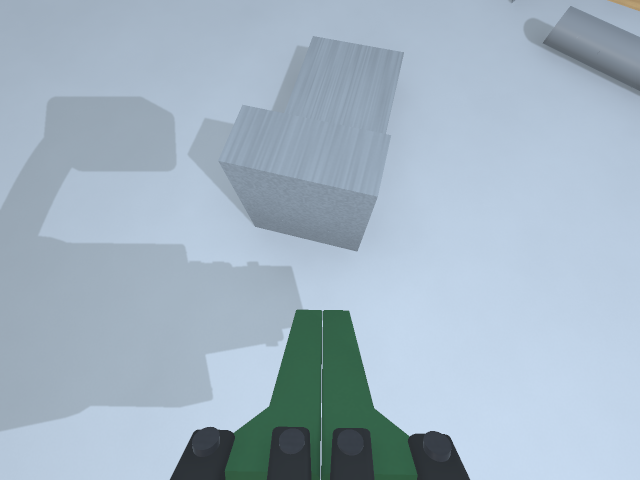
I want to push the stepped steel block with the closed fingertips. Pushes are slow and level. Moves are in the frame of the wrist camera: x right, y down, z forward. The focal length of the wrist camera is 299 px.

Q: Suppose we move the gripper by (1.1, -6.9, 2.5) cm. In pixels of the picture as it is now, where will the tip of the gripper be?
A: (347, 160)

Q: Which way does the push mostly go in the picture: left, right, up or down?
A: up

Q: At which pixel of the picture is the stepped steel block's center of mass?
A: (326, 146)

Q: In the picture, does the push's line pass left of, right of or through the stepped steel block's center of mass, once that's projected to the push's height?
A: Right of it

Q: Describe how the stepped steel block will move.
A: It slides, and turns counterclockwise by about 15° (seen from above).
